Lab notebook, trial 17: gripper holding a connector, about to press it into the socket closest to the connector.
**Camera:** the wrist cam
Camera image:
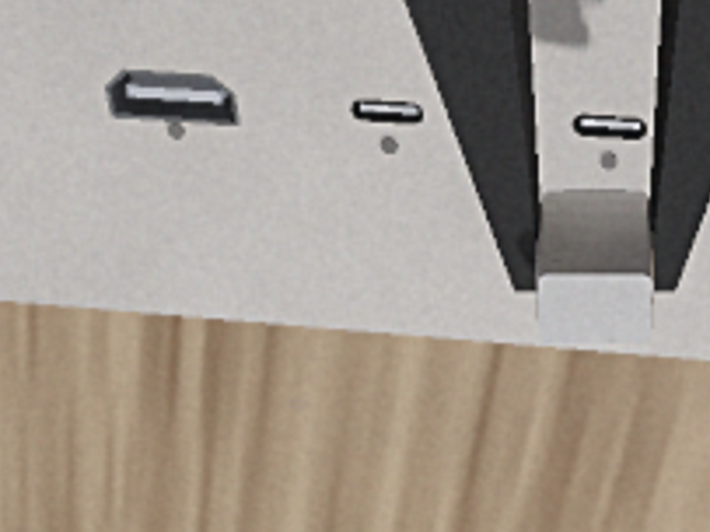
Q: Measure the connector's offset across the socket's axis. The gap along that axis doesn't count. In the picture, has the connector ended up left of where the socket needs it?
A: No

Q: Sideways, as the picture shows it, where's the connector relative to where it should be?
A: Too far right

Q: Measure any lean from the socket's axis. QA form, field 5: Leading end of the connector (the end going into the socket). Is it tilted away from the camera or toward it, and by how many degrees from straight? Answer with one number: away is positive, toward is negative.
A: 13°

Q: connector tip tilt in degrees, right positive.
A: -5
